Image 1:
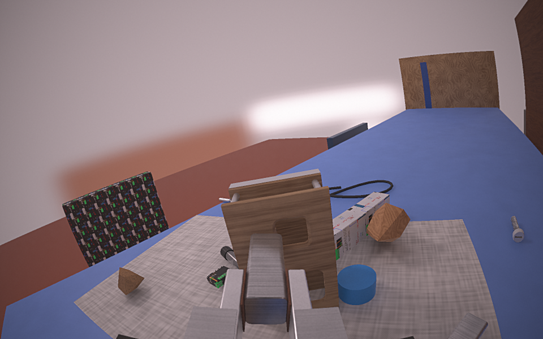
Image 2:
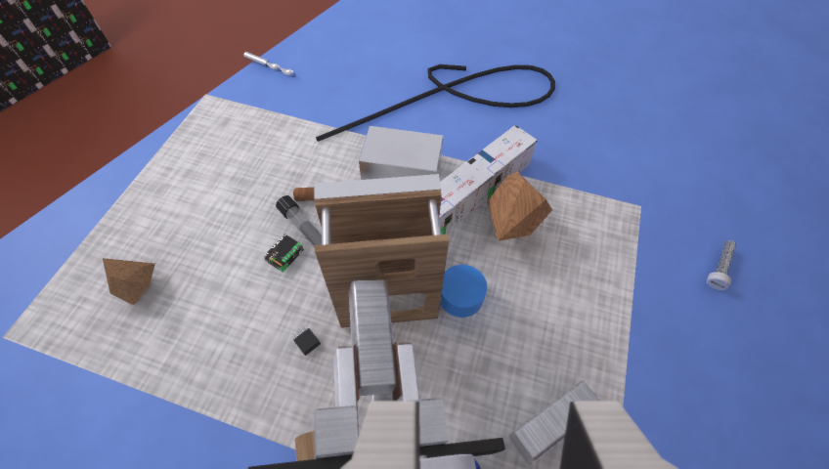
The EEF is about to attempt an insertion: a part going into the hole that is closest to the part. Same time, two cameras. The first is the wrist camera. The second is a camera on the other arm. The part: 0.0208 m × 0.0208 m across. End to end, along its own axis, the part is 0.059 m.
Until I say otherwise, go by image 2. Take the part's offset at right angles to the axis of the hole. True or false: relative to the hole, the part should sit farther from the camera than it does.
False
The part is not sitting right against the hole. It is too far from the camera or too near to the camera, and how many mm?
Too far from the camera, by 1.6 mm.
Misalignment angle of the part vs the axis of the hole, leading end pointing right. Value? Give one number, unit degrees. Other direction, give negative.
-1
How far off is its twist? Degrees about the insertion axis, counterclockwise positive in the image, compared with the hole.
-11
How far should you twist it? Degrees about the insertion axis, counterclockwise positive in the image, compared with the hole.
+11
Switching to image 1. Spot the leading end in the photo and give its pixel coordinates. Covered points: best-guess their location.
(266, 246)
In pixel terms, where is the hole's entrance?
(292, 233)
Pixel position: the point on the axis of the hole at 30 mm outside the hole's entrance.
(295, 258)
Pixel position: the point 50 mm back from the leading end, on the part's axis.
(265, 299)
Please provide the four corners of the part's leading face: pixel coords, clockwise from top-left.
(251, 233), (281, 233), (280, 258), (251, 257)
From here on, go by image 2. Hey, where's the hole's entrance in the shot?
(397, 269)
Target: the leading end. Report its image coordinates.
(367, 287)
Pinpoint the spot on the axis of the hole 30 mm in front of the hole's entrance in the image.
(402, 317)
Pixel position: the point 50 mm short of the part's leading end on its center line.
(374, 373)
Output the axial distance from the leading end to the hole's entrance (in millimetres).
8.9 mm
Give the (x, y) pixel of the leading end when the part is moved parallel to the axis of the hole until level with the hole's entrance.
(366, 273)
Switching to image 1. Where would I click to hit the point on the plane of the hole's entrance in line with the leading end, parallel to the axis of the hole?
(266, 239)
